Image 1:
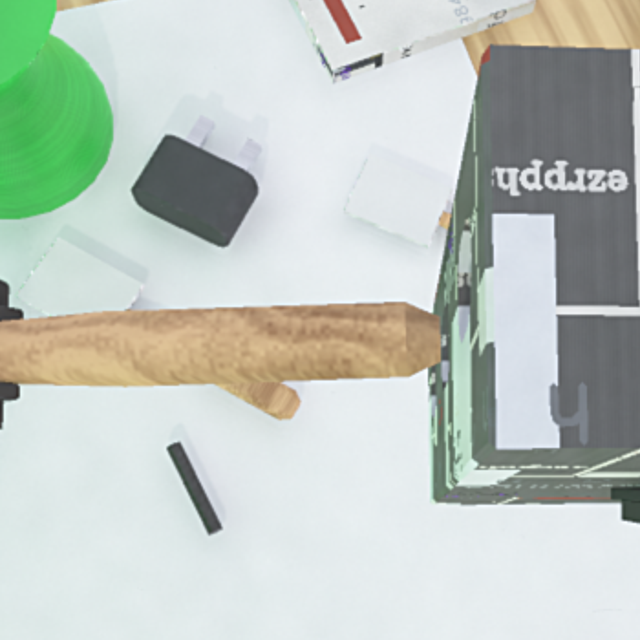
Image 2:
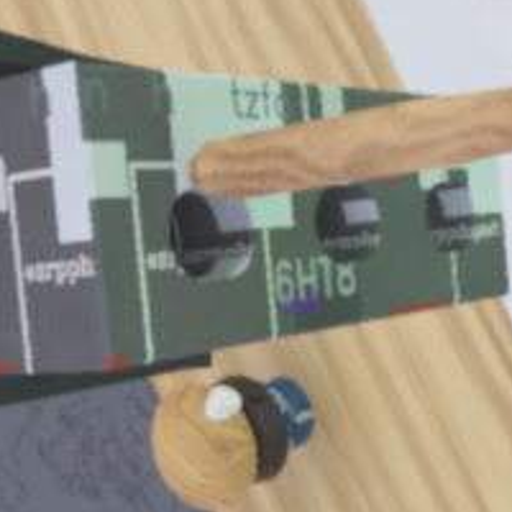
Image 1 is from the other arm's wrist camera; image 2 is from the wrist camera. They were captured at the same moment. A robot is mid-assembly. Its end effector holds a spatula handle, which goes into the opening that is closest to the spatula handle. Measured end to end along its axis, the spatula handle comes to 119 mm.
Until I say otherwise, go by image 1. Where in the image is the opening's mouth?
(463, 283)
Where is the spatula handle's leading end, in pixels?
(439, 339)
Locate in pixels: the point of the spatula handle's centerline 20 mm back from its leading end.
(276, 345)
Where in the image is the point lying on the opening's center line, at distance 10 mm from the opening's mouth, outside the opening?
(386, 282)
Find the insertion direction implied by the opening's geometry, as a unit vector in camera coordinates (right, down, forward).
[1.00, -0.01, 0.08]
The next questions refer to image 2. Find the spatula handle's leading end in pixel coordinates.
(206, 174)
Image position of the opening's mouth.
(213, 232)
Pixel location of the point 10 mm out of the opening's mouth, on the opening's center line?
(265, 227)
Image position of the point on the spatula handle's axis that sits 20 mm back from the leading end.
(320, 153)
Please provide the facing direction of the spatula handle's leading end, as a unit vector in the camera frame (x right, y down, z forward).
[-0.83, 0.08, 0.55]
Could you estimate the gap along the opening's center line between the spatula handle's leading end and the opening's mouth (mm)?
3
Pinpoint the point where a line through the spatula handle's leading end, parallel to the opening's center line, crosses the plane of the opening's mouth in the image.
(188, 176)
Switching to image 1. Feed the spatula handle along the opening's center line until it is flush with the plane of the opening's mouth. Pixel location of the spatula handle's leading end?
(468, 339)
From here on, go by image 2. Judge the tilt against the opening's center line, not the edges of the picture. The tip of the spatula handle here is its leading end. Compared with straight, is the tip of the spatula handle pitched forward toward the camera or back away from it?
The tip is pitched forward toward the camera.
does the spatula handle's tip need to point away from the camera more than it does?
yes
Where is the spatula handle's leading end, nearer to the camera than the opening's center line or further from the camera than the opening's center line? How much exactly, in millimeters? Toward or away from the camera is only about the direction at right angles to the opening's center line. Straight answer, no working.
4 mm nearer
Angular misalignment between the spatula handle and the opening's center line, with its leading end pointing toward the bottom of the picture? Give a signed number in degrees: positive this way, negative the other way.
1
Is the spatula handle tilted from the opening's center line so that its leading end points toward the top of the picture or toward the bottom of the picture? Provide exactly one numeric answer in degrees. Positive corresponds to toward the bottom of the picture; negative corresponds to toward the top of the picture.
1
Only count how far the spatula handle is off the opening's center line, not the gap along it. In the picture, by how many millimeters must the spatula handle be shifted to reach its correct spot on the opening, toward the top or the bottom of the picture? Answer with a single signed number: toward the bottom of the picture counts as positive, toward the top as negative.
+9 mm
